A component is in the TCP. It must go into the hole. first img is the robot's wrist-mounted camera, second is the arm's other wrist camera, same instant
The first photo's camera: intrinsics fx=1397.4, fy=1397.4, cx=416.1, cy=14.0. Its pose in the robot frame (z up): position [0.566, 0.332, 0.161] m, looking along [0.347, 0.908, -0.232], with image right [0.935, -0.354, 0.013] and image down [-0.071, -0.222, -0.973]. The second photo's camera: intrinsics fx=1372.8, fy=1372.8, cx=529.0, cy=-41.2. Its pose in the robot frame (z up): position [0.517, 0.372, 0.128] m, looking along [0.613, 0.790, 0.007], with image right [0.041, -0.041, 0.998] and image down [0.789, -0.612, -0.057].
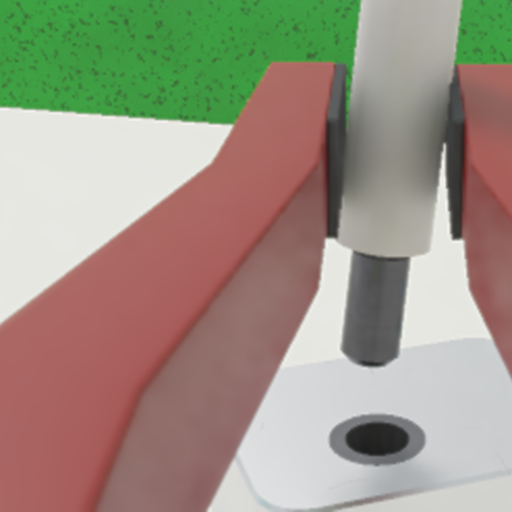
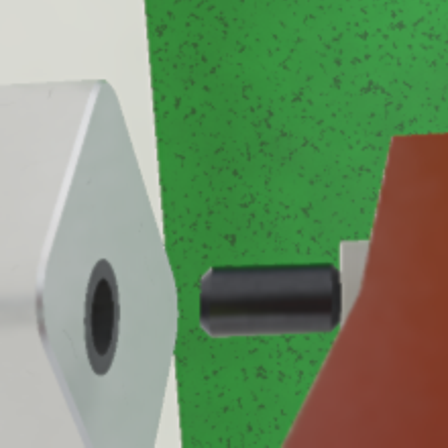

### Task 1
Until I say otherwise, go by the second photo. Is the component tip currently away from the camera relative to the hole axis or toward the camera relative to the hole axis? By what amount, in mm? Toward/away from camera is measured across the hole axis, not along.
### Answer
toward, 0.4 mm
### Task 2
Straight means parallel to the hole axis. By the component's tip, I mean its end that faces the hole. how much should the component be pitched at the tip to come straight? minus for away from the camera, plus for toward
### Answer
-10°
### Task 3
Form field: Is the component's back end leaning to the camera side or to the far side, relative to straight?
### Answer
The back end leans 10° to the far side.
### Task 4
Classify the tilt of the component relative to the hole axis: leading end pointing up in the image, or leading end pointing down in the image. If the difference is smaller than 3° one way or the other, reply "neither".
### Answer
neither
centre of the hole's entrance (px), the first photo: [377, 439]
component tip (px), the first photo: [368, 360]
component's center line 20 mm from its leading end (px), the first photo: [394, 145]
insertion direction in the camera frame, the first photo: [-0.01, 0.97, 0.23]
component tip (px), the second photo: [201, 301]
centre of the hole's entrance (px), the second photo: [102, 316]
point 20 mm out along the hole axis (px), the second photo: [353, 302]
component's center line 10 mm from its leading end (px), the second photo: [328, 297]
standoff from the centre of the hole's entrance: 8.0 mm
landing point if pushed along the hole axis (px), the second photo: [100, 307]
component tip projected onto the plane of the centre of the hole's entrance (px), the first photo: [368, 439]
